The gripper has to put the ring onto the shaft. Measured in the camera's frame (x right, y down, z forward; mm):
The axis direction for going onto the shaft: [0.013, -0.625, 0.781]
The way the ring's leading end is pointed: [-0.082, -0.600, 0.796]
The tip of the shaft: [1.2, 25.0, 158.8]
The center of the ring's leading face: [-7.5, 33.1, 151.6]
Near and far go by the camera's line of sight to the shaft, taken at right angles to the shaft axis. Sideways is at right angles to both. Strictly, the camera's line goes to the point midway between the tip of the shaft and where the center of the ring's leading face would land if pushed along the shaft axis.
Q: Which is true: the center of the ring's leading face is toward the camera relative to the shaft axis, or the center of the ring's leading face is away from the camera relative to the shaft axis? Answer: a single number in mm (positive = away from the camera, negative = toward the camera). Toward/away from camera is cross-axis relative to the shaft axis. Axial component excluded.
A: 2.2
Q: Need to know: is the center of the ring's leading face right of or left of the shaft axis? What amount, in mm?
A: left, 8.5 mm
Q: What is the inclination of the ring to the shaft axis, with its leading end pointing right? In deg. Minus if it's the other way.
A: -5
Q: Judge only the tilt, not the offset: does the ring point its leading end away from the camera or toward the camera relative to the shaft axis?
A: away
